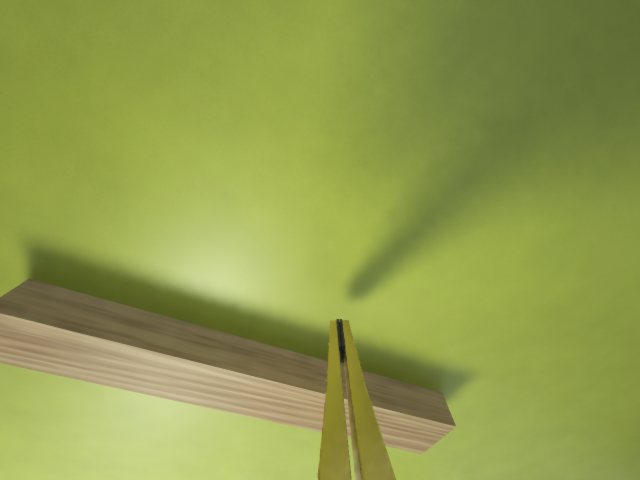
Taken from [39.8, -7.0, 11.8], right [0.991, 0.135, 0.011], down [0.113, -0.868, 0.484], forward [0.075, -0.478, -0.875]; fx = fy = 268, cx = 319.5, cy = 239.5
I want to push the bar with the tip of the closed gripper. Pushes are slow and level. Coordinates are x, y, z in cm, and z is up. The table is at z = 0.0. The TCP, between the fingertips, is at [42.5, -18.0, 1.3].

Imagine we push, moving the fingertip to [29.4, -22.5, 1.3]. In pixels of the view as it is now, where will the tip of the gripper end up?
[106, 361]

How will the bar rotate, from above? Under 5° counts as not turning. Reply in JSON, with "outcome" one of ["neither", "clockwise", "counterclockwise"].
{"outcome": "counterclockwise"}
